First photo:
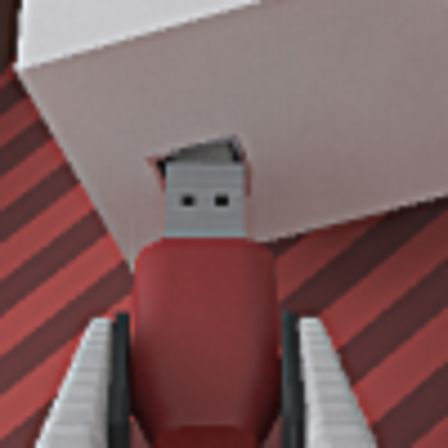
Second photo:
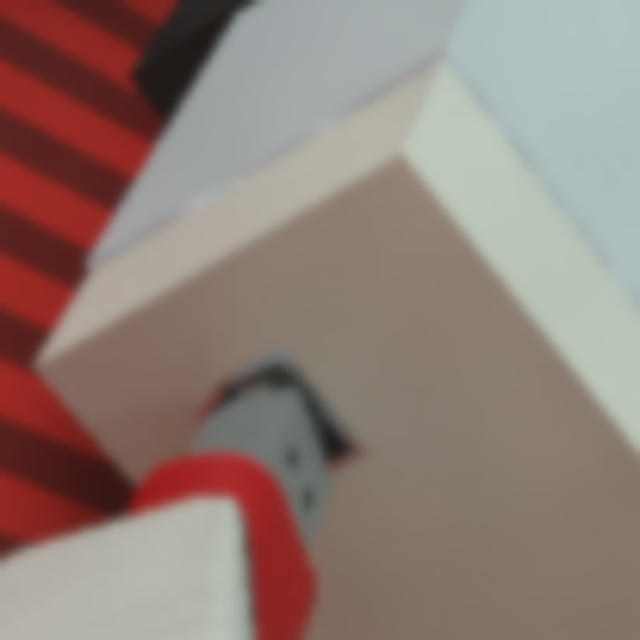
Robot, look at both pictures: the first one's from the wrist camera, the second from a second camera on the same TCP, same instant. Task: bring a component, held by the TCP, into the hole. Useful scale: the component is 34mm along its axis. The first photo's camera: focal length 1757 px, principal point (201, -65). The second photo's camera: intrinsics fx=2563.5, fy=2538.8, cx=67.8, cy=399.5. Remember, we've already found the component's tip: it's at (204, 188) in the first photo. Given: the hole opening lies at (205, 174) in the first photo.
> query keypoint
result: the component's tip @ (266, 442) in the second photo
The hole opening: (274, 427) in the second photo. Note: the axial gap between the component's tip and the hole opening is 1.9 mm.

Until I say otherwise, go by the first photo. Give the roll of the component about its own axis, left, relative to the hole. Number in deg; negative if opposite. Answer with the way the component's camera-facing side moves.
-19.8

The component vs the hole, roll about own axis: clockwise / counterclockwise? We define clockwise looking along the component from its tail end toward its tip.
clockwise

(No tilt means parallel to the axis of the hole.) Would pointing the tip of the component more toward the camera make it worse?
No

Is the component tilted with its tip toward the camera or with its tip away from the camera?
It's tilted 3.6° with its tip away from the camera.
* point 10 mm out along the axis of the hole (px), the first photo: (207, 245)
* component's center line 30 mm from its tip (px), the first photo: (206, 412)
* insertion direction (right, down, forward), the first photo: [-0.02, -0.62, 0.78]
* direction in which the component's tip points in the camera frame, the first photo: [0.00, -0.57, 0.82]
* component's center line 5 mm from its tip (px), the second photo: (251, 481)
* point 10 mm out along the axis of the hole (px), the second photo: (237, 509)
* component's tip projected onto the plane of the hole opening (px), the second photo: (273, 427)
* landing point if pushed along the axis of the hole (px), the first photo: (204, 174)
